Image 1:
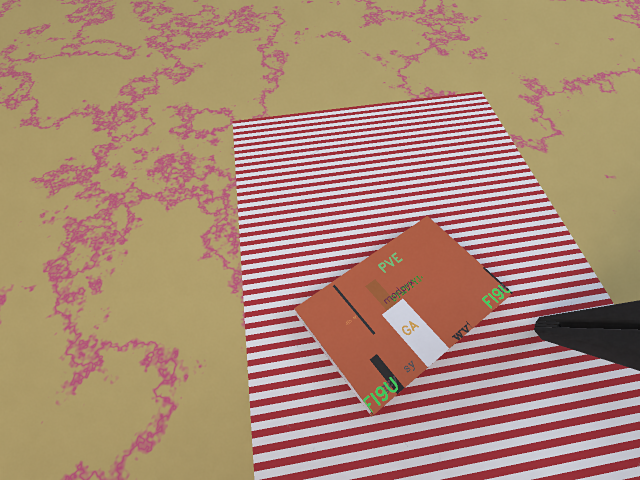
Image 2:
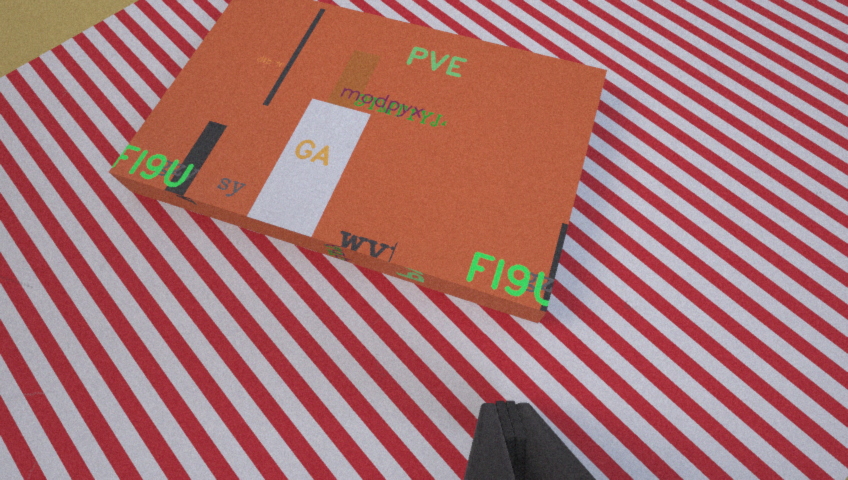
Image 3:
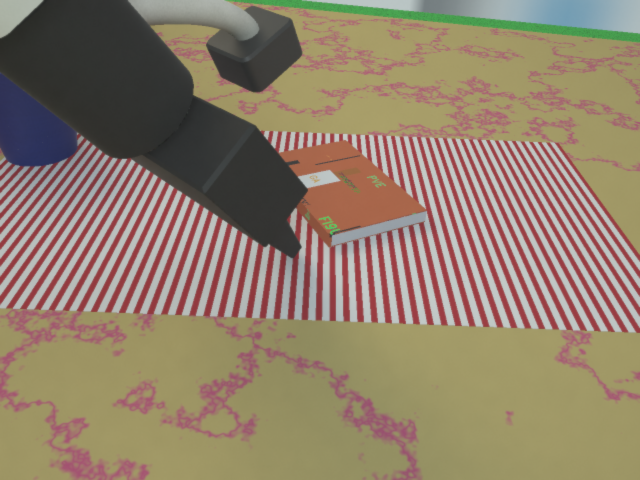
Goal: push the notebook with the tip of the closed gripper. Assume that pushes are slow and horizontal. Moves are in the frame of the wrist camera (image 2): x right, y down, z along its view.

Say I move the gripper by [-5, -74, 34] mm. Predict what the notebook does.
It slides, and turns counterclockwise by about 30° (seen from above).
